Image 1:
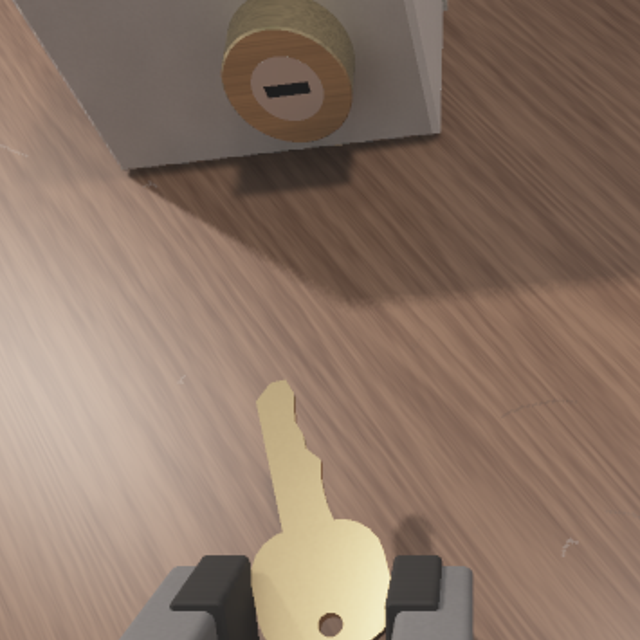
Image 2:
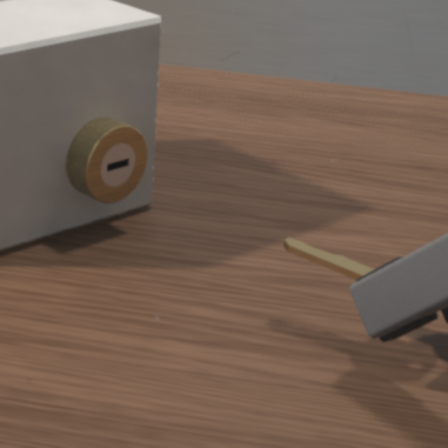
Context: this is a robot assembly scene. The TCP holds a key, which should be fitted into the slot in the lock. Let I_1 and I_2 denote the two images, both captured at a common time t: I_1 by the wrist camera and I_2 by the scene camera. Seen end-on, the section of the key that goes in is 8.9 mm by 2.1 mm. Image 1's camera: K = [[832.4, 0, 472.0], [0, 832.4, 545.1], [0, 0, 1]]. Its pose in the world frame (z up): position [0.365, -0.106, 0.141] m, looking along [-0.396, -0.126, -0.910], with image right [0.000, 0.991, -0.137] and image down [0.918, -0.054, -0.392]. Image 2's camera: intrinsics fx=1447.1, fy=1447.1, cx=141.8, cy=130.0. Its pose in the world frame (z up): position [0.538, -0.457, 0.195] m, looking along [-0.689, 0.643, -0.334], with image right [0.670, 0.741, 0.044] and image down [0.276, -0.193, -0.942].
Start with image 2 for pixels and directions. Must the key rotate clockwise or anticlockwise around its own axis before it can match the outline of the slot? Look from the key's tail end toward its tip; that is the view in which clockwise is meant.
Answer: anticlockwise

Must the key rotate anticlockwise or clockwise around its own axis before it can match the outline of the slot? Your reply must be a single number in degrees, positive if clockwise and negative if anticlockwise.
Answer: -8

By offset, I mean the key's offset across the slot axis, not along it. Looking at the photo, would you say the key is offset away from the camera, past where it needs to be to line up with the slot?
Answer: Yes

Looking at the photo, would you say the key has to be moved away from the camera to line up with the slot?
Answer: No

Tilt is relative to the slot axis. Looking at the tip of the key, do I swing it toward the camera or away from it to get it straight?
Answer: Away

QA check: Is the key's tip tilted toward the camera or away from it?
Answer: The tip is tilted 15° toward the camera.

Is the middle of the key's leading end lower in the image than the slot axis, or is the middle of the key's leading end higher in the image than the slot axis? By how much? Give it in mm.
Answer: lower, 0.6 mm

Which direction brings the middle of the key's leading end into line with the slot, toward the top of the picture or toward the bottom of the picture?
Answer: up
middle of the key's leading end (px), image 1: (279, 384)
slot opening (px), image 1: (287, 89)
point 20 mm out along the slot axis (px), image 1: (278, 160)
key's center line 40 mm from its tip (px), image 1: (325, 595)
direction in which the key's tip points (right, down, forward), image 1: [-0.26, -0.91, 0.31]
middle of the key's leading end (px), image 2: (285, 241)
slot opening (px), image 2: (118, 164)
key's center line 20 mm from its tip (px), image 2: (346, 266)
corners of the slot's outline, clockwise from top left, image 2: (107, 164), (129, 158), (128, 165), (106, 171)
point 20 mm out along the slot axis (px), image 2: (159, 183)
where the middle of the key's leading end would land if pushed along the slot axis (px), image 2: (126, 170)
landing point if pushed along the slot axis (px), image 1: (310, 100)
